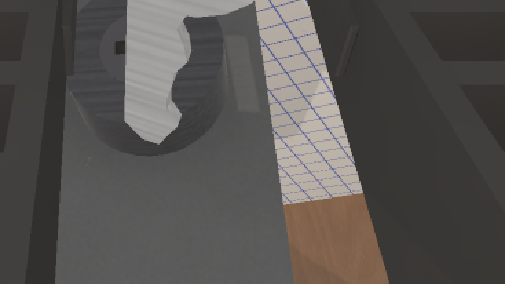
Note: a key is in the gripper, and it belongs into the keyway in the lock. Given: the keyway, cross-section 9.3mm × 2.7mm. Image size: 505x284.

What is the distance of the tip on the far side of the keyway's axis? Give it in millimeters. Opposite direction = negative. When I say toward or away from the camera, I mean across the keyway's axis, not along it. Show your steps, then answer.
Tip at (153, 135), keyway at (140, 46)
Gap along the axis ≈ 1.5 mm
Pushed straight in, it lands at (154, 139)
Its miss has a component of 93.1 px towards the camera
Scale that way ≈ 5.38 px/mm
Offset = 93.1 / 5.38 = 17.3 mm
Final answer: -17.3

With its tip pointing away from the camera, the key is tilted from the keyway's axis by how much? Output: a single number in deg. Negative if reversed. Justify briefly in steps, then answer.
Tip at (153, 135)
20 mm back along its center line: (158, 48)
If it were straight, that would be at (132, 71)
The difference has a component of 17.1 px away from the camera
At about 6.37 px/mm, that's 17.1 / 6.37 = 2.7 mm
Its tail end leans asin(2.7 / 20) = 8° that way, so its tip points towards the camera
Final answer: -8

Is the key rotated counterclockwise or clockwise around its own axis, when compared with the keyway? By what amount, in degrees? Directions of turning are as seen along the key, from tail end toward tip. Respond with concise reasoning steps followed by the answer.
Across its tip, its midline runs from (145, 132) to (161, 138)
Matched to the keyway, that would run from (144, 135) to (161, 136)
So it's rolled about 19° clockwise
Final answer: Clockwise, 19°

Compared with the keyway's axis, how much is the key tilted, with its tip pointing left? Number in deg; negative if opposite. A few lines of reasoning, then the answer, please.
Tip at (153, 135)
20 mm back along its center line: (158, 48)
If it were straight, that would be at (132, 71)
The difference has a component of 32.5 px right
At about 7.28 px/mm, that's 32.5 / 7.28 = 4.5 mm
Its tail end leans asin(4.5 / 20) = 13° that way, so its tip points left
Final answer: 13
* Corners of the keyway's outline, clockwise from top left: (115, 41), (166, 37), (166, 51), (114, 54)
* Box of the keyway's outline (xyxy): [114, 37, 166, 54]
